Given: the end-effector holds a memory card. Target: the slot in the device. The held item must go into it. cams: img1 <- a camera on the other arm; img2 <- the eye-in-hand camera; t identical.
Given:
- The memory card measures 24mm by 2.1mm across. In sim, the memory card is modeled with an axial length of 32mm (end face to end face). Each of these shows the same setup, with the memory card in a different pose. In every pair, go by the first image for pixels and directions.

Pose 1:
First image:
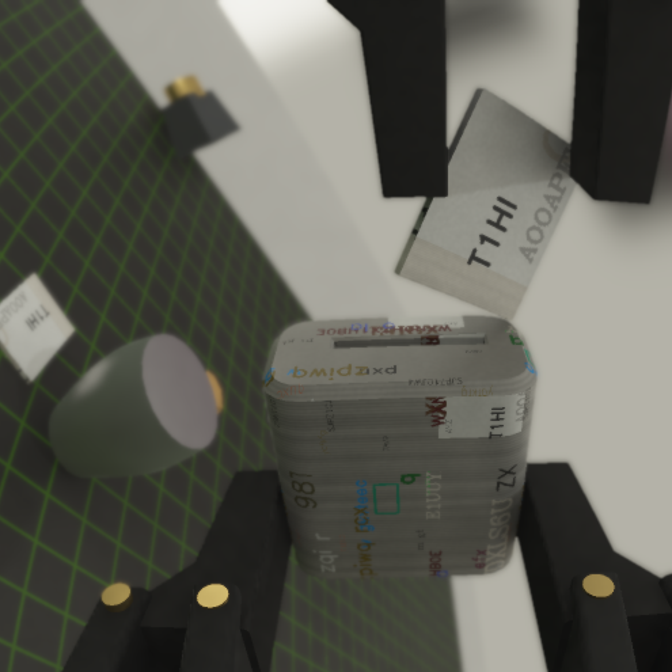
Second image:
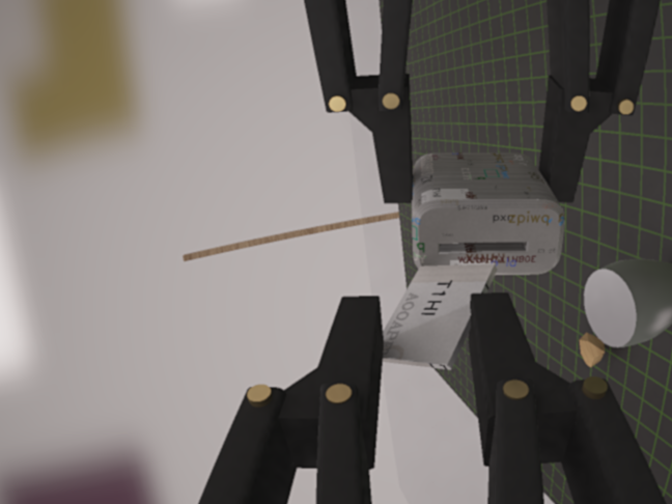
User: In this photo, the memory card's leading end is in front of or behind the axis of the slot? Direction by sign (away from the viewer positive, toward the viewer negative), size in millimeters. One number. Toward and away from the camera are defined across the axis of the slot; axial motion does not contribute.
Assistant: 3.0

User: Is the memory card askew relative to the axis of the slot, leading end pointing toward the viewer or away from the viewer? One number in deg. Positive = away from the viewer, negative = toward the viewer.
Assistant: -21

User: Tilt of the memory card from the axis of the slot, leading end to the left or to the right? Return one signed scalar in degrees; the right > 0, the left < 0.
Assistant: -24
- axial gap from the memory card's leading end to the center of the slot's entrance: 6.2 mm

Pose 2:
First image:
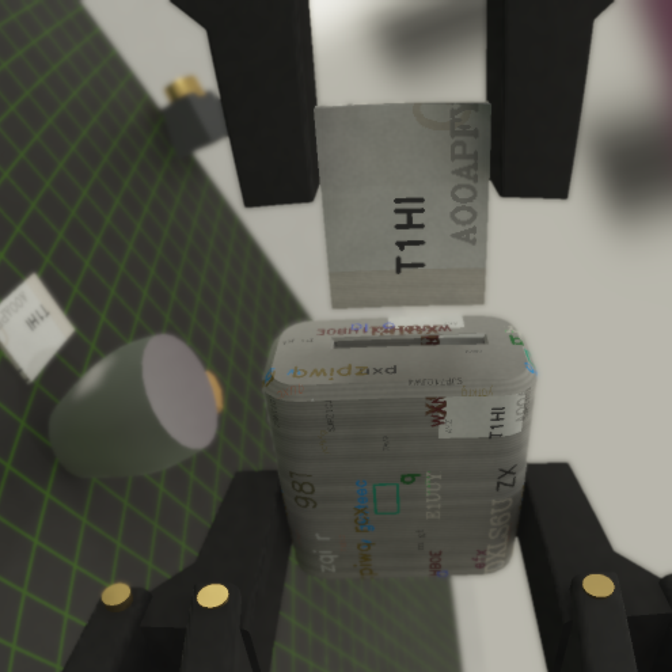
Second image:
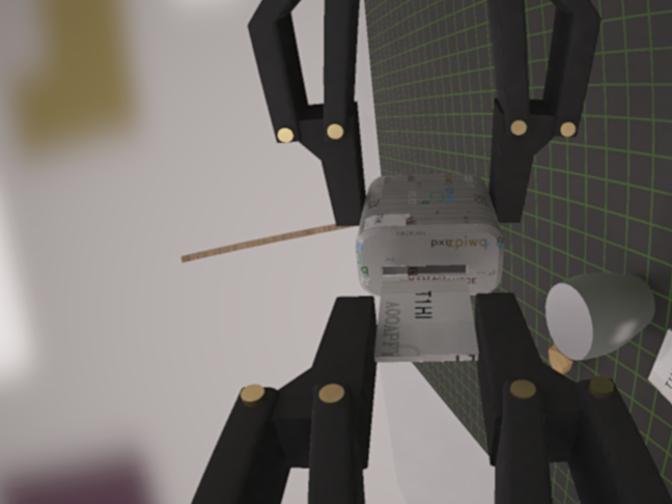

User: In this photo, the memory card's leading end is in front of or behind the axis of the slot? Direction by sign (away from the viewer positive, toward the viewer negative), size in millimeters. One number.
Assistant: 0.0

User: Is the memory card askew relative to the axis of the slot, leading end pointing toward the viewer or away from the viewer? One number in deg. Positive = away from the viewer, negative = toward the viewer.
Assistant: 0

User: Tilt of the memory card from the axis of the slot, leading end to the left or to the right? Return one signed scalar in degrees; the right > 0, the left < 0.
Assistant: 0
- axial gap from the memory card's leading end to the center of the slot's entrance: 6.5 mm

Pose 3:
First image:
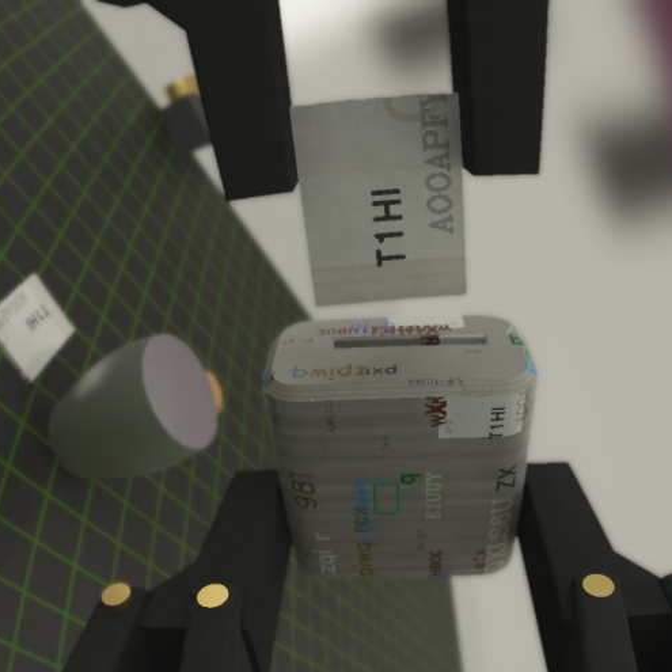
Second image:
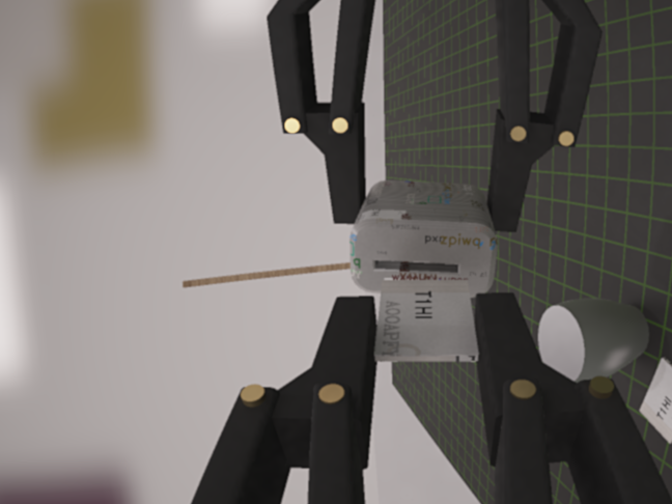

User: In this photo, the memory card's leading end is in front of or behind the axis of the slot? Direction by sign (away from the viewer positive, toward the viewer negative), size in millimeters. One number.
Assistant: 1.4

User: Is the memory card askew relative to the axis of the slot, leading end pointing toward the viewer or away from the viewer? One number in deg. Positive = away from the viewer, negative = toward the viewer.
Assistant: -6

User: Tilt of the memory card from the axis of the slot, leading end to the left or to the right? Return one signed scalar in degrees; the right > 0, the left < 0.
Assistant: 2
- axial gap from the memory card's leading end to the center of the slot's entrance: 6.9 mm

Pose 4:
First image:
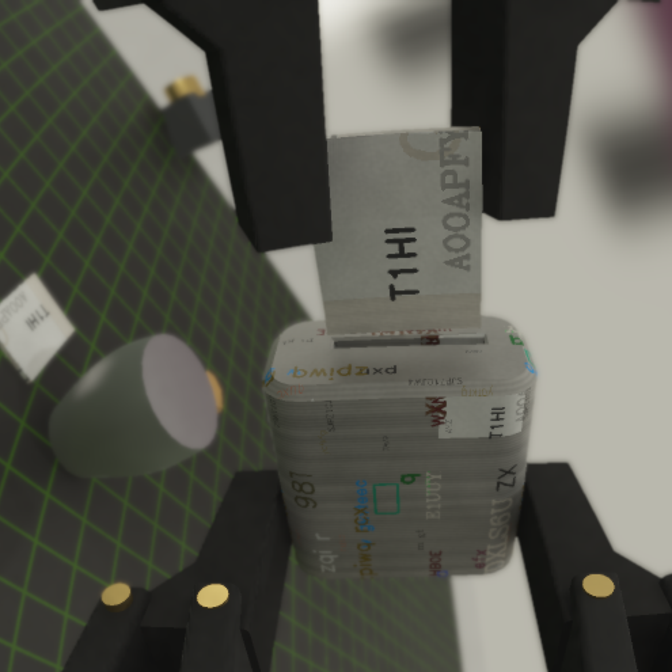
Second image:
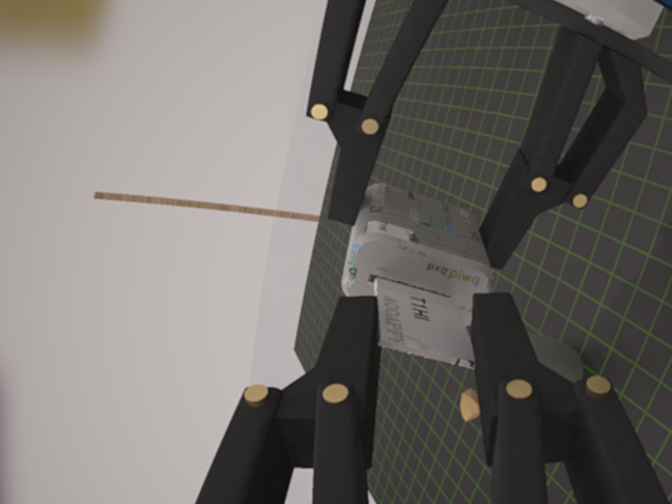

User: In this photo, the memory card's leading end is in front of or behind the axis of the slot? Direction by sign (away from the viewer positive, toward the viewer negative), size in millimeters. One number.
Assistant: -2.0

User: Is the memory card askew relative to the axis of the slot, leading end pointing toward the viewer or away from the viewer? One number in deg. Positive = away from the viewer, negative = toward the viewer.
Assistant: 6

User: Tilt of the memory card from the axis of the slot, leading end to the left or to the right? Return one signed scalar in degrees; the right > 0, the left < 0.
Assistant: 2
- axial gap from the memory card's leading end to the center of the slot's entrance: 3.4 mm

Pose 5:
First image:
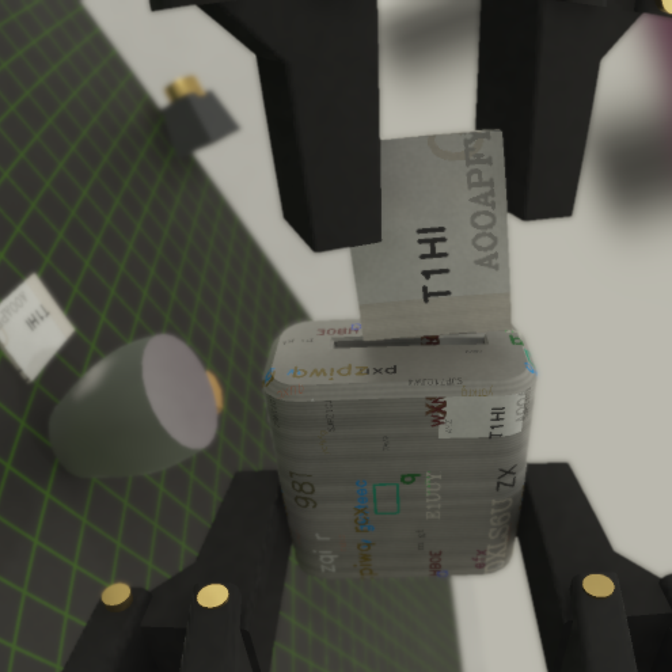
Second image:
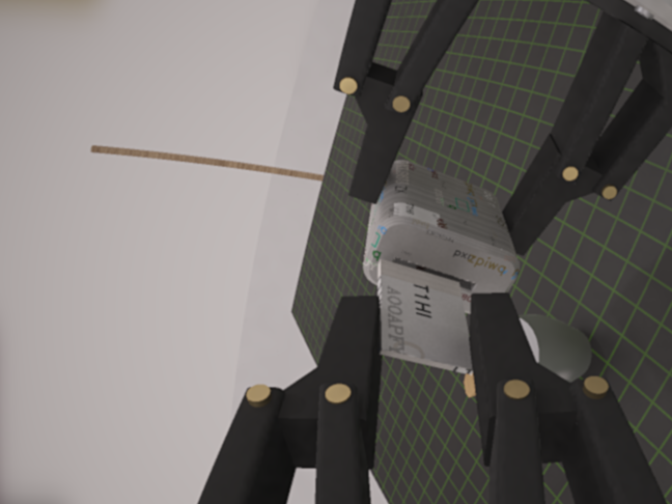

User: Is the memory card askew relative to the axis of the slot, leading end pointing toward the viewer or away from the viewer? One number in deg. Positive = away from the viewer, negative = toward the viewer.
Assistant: -5

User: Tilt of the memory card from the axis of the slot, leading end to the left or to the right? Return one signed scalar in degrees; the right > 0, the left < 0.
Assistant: 5
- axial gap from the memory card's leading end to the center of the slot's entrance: 1.2 mm
